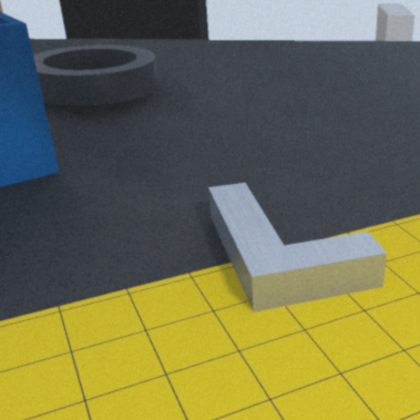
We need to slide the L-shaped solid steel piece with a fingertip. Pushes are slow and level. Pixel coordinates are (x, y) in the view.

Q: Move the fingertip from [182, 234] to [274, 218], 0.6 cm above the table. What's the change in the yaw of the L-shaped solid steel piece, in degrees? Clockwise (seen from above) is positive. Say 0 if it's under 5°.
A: 37
